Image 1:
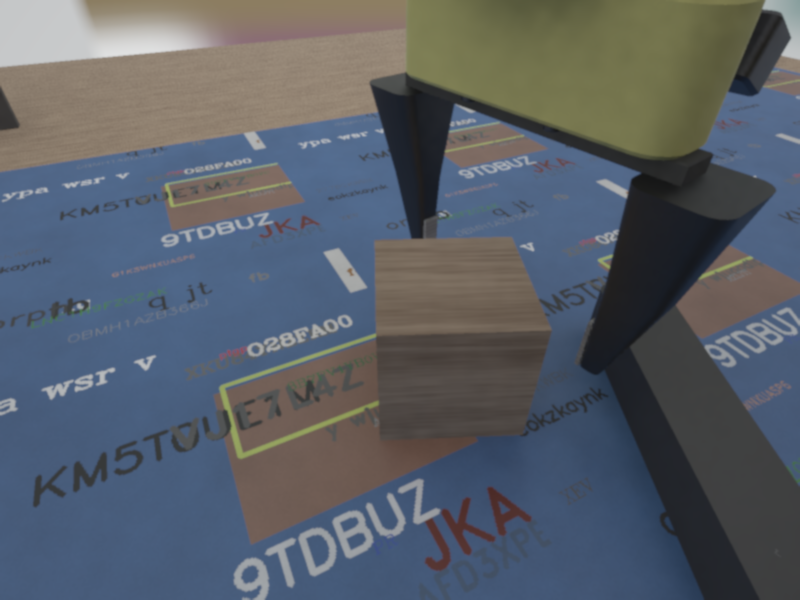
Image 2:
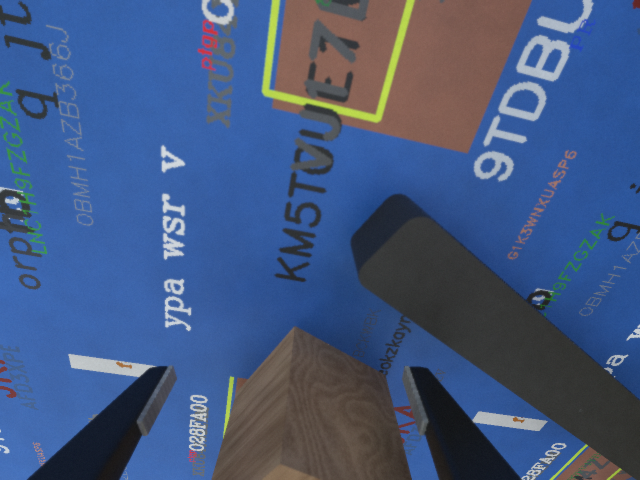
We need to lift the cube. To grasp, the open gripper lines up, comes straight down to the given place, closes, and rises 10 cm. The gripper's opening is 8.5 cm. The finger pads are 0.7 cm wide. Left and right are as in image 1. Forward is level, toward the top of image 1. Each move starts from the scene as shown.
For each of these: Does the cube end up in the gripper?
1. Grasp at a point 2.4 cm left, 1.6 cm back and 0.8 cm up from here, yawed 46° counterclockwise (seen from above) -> Yes
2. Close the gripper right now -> No
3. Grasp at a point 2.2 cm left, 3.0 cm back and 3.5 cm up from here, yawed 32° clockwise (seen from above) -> No
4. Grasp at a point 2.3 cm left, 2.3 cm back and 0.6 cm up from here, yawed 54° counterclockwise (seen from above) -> Yes
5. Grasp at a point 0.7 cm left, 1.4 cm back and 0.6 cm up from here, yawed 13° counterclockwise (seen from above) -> No
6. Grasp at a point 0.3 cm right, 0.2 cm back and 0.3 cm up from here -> No
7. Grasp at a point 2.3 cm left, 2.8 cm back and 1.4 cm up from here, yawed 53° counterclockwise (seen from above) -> Yes
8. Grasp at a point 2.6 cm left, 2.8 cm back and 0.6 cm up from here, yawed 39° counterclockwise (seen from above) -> Yes
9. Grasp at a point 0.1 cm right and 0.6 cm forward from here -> No
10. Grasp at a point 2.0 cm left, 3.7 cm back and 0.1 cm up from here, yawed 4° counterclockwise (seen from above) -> No
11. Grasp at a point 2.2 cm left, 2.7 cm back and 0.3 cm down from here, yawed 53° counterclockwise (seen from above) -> Yes
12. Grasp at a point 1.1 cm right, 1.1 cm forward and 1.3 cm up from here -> No
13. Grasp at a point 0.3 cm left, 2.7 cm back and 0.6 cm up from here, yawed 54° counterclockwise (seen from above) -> No
